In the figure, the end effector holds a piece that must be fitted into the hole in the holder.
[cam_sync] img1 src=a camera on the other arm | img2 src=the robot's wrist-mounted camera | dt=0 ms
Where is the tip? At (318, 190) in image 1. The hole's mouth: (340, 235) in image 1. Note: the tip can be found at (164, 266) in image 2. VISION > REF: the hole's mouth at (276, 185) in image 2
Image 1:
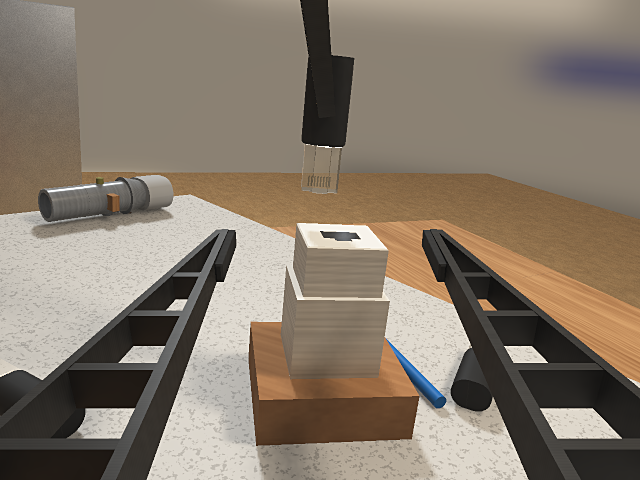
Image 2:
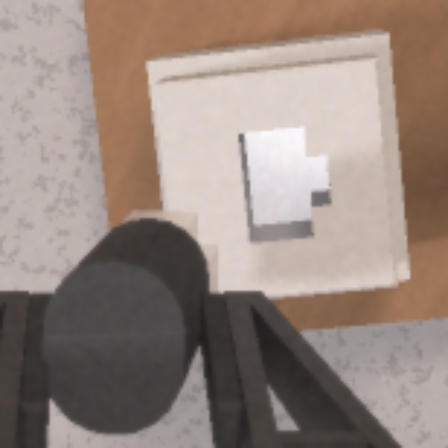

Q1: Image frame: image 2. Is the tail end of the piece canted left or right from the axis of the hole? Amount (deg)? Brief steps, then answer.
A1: Tip at (164, 266)
30 mm back along its center line: (130, 321)
If it were straight, that would be at (135, 321)
The difference has a component of 5.3 px left
At about 11.61 px/mm, that's 5.3 / 11.61 = 0.5 mm
Its tail end leans asin(0.5 / 30) = 1° that way, so its tip points right
Answer: 1 deg left
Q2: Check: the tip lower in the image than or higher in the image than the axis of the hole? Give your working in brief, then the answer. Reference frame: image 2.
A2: Tip at (164, 266), hole at (276, 185)
Gap along the axis ≈ 11.4 mm
Pushed straight in, it lands at (173, 250)
Its miss has a component of 66.4 px down in the image
Scale that way ≈ 9.13 px/mm
Offset = 66.4 / 9.13 = 7.3 mm
Answer: Lower
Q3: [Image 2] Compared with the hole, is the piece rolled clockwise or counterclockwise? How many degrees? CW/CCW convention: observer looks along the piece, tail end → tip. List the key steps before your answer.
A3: Across its tip, its midline runs from (122, 265) to (207, 268)
Matched to the hole, that would run from (122, 270) to (207, 262)
So it's rolled about 8° clockwise
Answer: 8 deg clockwise
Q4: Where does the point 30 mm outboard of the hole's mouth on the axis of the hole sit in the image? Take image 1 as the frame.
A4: (351, 139)
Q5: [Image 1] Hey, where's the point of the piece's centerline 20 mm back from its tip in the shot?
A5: (324, 128)
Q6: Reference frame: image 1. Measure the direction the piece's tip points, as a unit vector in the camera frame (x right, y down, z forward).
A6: [-0.09, 0.95, 0.29]
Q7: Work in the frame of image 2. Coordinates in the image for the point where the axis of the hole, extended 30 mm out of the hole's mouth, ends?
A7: (270, 221)
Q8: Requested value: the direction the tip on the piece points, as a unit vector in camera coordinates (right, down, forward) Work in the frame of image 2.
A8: [0.14, -0.19, 0.97]
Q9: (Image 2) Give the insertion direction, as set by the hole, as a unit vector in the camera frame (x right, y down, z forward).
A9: [0.12, -0.19, 0.97]
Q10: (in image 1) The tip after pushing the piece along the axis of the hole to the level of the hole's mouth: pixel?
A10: (315, 223)
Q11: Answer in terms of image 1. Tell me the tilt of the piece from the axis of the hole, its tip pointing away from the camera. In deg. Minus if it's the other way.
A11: -1
